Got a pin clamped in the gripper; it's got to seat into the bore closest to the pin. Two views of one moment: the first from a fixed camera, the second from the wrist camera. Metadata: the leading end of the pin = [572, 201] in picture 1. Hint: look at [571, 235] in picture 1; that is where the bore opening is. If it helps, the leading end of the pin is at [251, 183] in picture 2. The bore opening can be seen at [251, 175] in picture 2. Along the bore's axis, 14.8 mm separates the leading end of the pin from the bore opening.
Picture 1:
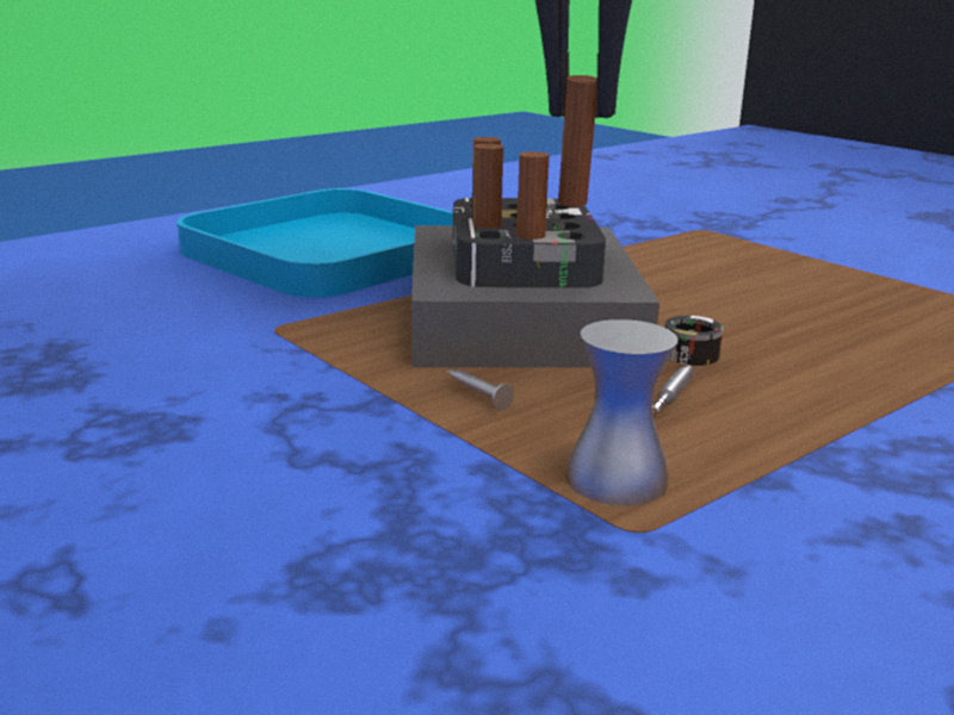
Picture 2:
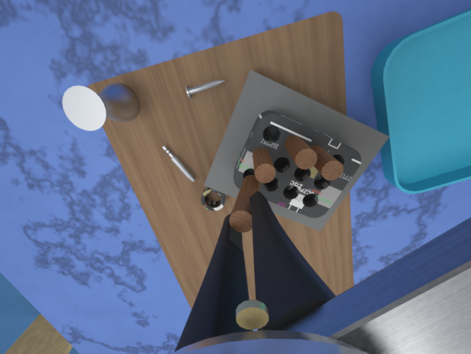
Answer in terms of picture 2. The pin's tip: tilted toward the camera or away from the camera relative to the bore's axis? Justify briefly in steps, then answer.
If it were straight, the pin would be seen about 25° from end-on
It's seen about 22° from end-on
Its rear end leans 25 - 22 = 3° toward the camera, so its tip points away from the camera
=> Away
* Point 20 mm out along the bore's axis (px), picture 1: [574, 188]
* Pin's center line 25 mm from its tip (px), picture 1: [577, 142]
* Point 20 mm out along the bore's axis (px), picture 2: [251, 187]
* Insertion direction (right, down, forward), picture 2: [0.04, -0.41, 0.91]
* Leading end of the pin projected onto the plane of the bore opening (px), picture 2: [250, 175]
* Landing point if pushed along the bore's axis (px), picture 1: [570, 236]

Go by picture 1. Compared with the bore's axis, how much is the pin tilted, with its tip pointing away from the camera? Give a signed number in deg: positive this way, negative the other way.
8

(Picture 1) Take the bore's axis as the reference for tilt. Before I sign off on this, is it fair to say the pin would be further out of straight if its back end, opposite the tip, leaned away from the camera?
No
